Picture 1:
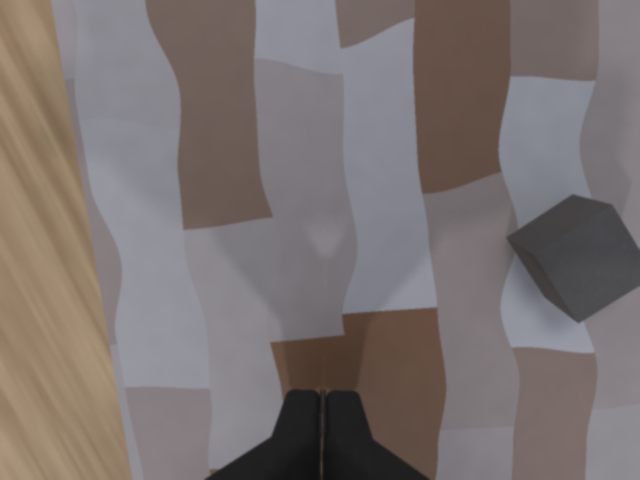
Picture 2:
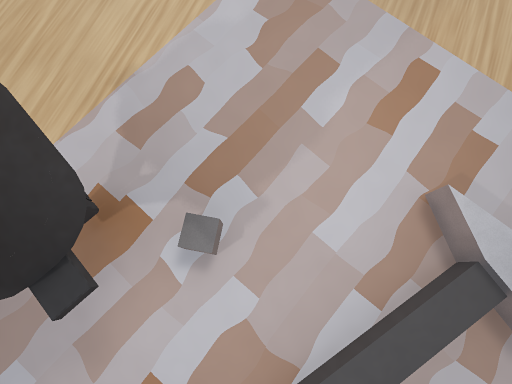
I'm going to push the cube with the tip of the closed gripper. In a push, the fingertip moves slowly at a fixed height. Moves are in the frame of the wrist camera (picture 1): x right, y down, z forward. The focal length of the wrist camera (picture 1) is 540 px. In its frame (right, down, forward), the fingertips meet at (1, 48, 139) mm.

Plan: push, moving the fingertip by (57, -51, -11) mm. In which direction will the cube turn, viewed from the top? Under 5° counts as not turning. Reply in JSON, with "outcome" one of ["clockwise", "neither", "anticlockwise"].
{"outcome": "clockwise"}
